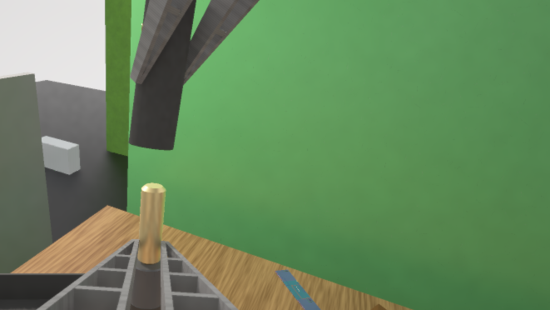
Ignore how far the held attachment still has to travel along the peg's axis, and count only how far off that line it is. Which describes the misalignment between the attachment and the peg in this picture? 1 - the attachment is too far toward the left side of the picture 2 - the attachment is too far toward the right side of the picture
1
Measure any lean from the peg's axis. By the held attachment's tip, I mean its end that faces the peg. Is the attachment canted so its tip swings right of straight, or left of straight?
Left
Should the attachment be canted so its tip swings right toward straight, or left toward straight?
Right
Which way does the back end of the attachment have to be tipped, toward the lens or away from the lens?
Toward the lens
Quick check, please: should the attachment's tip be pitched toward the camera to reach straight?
No
